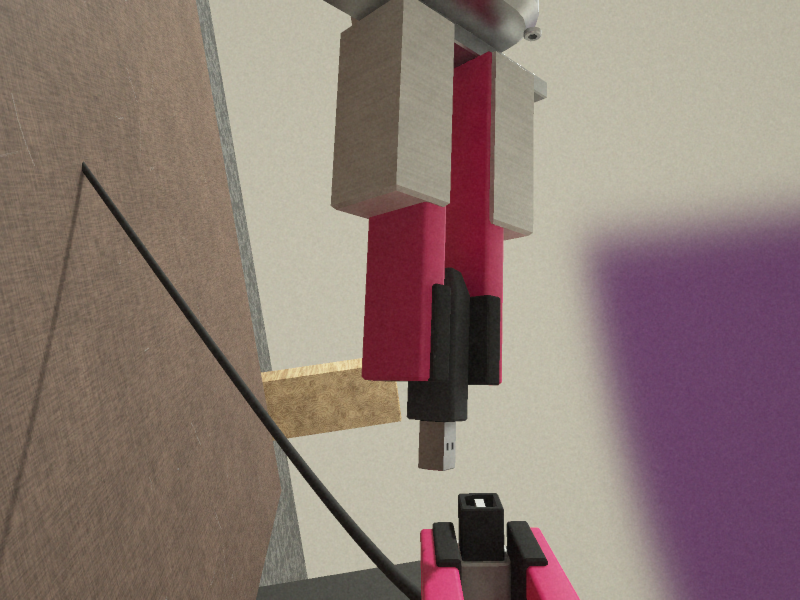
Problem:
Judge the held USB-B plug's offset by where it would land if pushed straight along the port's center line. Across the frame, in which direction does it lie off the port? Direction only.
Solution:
left

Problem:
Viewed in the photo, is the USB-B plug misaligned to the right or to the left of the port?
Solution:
Left

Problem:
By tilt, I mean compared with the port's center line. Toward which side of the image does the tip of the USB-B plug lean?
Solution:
Left

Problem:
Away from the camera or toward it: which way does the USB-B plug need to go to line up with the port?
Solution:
away

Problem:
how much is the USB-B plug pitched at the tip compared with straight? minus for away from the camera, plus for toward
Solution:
+12°

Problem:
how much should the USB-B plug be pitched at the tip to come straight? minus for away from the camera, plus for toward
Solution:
-12°
